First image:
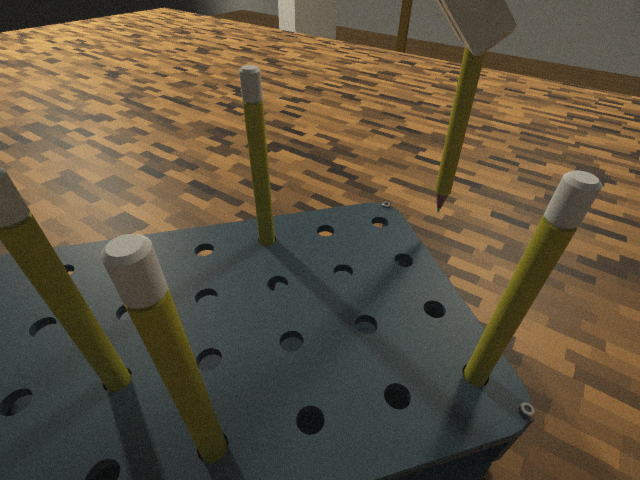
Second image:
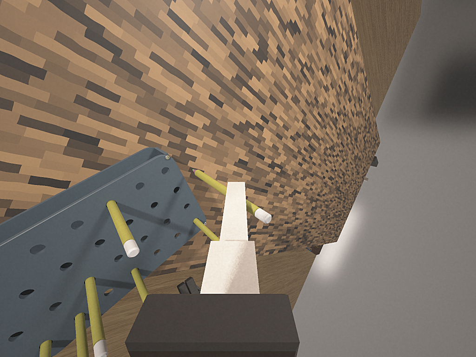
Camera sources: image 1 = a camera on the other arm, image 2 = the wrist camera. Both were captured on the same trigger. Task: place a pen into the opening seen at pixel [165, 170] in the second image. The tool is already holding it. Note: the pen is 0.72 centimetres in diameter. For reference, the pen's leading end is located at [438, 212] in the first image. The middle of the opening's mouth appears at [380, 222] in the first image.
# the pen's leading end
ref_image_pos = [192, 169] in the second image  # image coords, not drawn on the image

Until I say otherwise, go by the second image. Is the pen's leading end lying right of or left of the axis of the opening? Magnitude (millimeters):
26.5 mm right
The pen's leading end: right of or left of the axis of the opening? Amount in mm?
26.5 mm right
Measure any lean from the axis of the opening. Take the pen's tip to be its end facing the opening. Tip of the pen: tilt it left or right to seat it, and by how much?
Left by 2°
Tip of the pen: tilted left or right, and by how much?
Right by 2°
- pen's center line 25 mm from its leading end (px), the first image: [448, 165]
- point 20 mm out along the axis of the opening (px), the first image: [385, 188]
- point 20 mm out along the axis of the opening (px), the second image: [173, 176]
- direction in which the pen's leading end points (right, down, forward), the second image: [-0.64, -0.32, 0.70]
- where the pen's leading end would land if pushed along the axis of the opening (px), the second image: [188, 167]
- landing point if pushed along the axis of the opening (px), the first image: [433, 228]
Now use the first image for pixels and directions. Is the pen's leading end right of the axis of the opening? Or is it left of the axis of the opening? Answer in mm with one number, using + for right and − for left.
26.4
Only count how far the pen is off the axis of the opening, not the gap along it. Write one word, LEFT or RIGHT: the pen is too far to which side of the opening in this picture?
RIGHT
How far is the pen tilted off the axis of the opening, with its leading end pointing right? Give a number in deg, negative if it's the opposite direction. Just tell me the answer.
2
